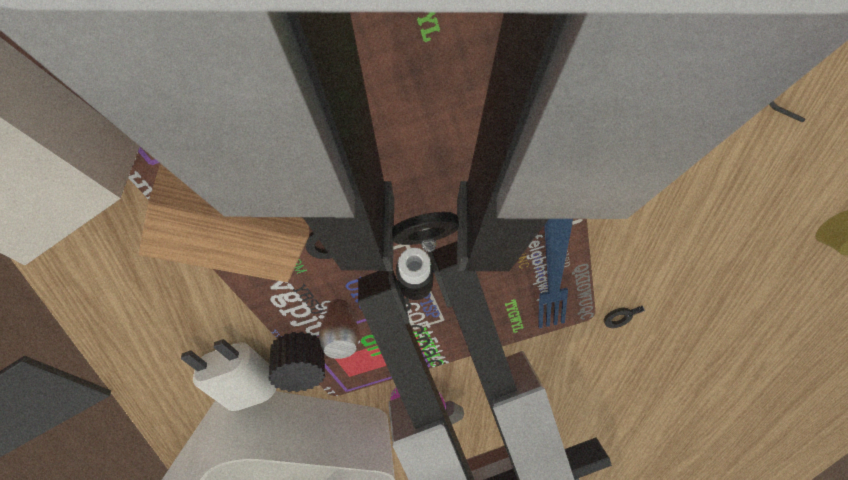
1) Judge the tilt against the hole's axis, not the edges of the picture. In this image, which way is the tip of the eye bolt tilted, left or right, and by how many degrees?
Right, 4 degrees

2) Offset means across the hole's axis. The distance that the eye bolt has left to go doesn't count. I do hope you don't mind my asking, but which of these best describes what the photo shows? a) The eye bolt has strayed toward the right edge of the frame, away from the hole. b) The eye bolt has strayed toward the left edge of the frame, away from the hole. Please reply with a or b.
a

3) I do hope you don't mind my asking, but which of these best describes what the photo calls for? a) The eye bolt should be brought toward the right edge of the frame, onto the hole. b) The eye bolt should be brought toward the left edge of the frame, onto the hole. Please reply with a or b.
b

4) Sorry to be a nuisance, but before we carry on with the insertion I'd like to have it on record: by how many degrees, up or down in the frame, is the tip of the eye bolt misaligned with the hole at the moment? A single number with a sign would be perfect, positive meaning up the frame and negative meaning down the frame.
+3°

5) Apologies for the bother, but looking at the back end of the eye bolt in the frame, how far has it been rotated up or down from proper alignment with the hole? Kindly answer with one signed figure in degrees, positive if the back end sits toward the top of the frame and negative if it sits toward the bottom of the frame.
-3°
